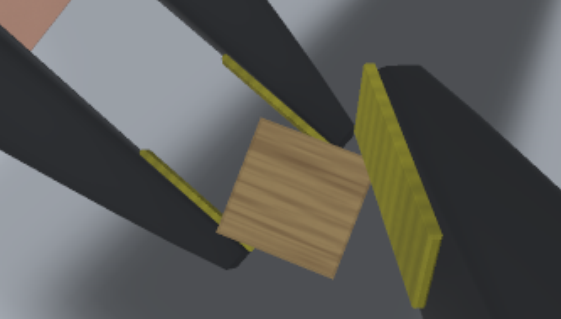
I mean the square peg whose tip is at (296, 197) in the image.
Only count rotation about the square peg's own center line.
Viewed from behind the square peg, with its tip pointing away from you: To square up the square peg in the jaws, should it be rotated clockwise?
No
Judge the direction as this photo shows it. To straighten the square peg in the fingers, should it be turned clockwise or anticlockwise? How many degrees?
20 degrees clockwise
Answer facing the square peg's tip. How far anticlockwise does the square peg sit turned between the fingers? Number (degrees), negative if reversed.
20
